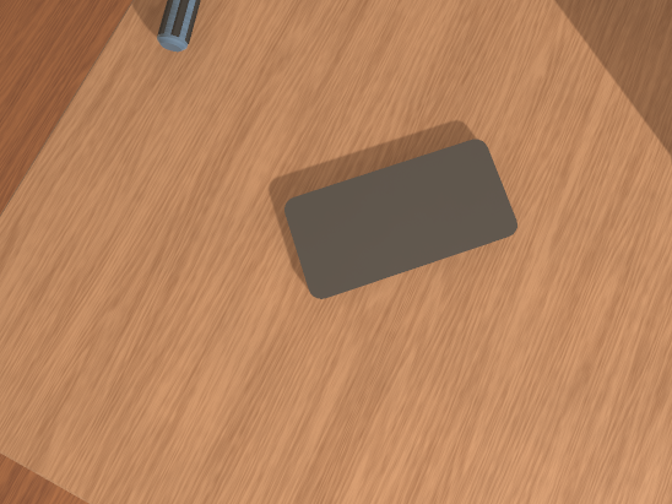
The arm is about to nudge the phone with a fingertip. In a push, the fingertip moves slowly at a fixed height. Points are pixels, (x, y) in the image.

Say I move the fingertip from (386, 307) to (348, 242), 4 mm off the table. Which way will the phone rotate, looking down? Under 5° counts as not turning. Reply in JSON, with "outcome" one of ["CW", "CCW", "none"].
{"outcome": "CW"}
